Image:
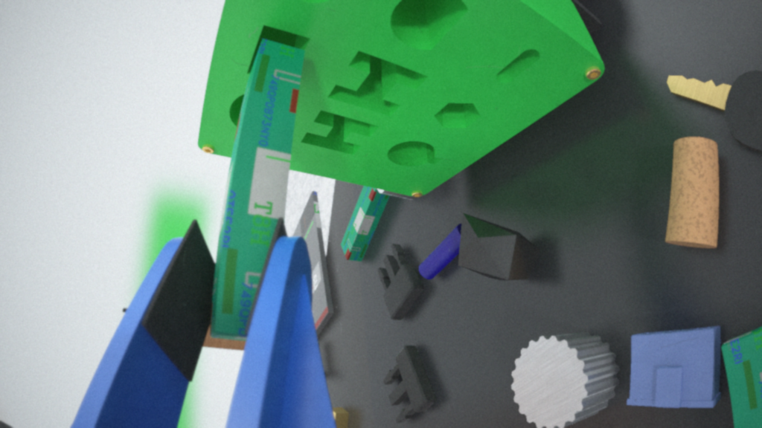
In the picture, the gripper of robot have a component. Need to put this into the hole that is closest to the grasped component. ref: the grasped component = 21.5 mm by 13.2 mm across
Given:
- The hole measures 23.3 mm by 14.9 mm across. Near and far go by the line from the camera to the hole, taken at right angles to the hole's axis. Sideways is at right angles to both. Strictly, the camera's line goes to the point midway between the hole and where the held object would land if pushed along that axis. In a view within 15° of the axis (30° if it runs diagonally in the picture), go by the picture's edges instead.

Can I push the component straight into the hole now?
Yes. It's lined up and straight, so slide it straight in.

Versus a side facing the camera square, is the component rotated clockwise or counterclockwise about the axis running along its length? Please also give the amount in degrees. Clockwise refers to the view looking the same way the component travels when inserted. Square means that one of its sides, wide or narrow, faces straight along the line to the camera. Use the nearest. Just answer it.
clockwise, 7.4°

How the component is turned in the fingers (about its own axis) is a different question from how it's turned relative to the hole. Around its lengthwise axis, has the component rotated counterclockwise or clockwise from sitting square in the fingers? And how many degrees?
clockwise, 29.8°

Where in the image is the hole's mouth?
(276, 56)

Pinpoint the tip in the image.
(274, 66)

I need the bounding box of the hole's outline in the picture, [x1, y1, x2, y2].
[246, 25, 310, 84]

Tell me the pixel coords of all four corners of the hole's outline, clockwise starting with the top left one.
(263, 25), (310, 38), (287, 84), (246, 73)

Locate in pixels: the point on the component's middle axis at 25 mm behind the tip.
(262, 130)

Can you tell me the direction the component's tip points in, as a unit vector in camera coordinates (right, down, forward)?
[-0.01, -0.93, 0.37]

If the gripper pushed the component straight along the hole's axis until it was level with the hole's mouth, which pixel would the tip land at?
(276, 56)
